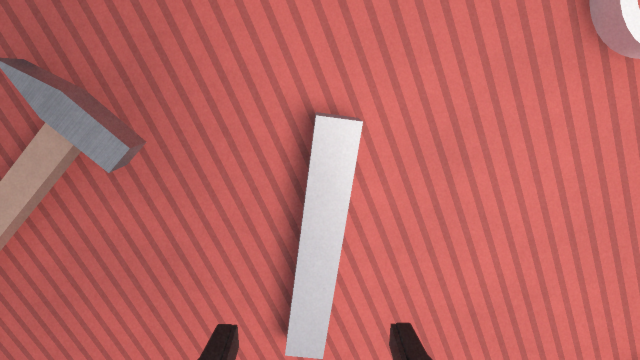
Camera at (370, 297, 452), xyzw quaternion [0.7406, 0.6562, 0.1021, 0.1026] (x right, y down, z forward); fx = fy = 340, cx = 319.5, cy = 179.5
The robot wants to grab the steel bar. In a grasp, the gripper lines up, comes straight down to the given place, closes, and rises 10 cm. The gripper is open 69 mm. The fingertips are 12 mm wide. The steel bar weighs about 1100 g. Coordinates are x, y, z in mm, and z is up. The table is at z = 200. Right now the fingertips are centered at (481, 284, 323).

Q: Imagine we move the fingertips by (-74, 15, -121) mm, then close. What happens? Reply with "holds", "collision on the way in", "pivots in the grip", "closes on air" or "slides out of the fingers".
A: pivots in the grip

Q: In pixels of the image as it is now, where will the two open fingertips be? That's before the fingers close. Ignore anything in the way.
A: (275, 130) and (369, 131)
